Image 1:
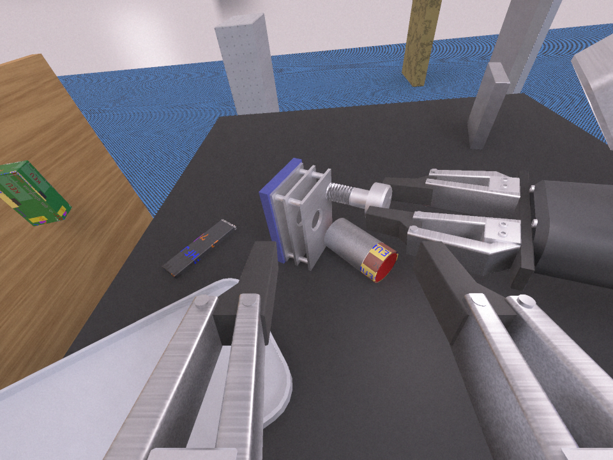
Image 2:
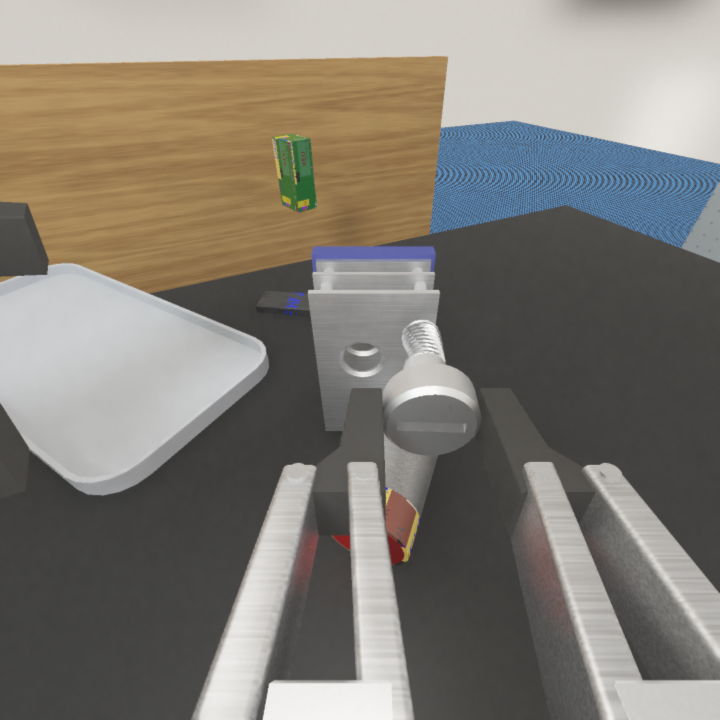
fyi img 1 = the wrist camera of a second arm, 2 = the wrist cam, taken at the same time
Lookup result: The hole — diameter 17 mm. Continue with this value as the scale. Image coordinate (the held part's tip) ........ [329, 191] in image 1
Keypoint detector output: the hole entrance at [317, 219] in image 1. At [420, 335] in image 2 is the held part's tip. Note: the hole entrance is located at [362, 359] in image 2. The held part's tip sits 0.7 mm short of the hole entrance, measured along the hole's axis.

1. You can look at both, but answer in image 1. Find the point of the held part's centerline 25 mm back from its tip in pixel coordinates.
[356, 197]
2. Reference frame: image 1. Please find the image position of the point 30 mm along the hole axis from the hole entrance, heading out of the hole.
[350, 229]
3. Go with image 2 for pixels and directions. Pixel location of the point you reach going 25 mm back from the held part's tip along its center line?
[425, 373]
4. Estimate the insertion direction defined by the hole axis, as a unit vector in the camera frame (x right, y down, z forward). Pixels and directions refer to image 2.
[0.00, -0.67, 0.75]
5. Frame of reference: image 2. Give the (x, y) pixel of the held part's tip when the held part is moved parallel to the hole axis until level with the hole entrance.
[420, 334]
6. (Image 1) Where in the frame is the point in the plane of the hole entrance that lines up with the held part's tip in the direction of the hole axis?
[328, 191]
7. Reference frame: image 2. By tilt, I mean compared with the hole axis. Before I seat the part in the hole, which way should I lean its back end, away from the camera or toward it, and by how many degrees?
Away from the camera, by 3 degrees.
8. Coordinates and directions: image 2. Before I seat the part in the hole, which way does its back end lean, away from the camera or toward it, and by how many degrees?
Toward the camera, by 3 degrees.
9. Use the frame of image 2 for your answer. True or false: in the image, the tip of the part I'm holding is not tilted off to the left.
True
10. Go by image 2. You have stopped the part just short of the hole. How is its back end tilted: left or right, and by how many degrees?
Left, 2°
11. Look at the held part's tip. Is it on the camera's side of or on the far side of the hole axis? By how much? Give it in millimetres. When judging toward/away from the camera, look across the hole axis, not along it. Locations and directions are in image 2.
11.7 mm to the camera's side
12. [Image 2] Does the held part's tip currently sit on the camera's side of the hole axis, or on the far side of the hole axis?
camera's side
